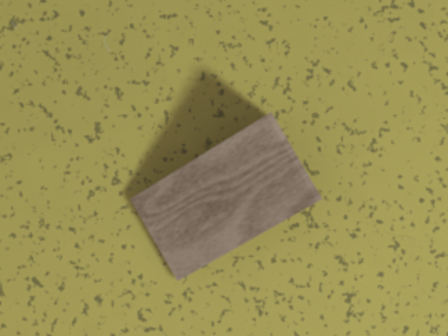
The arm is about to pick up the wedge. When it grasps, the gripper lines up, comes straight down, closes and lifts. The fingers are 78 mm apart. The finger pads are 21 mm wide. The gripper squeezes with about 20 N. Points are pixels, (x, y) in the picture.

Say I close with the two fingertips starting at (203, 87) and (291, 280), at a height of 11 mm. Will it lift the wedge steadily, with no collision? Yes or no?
Yes
